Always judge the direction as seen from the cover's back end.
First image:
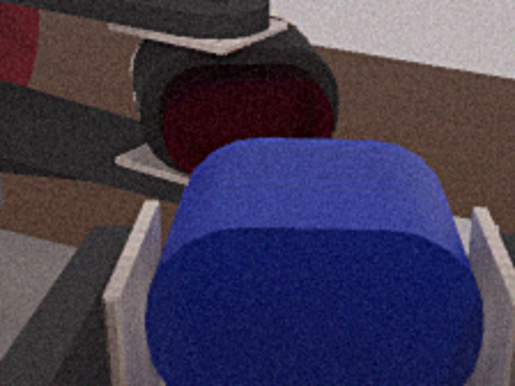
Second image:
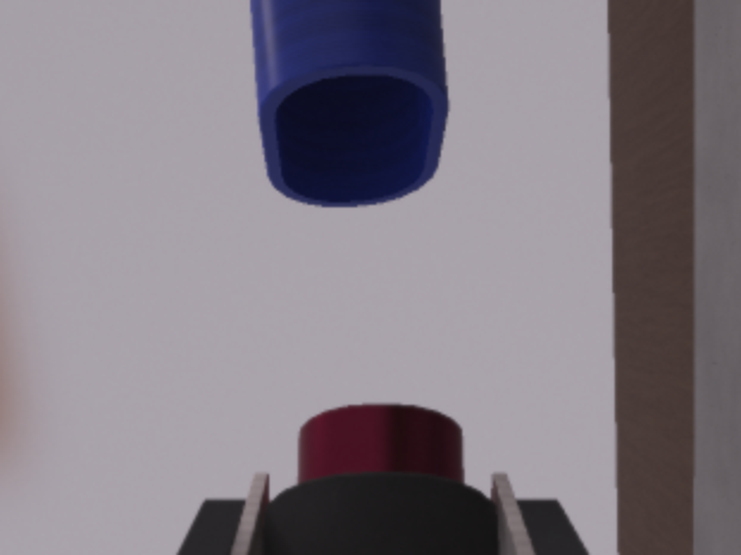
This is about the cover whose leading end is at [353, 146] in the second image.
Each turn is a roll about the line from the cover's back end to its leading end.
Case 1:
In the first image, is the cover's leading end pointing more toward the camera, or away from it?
Away
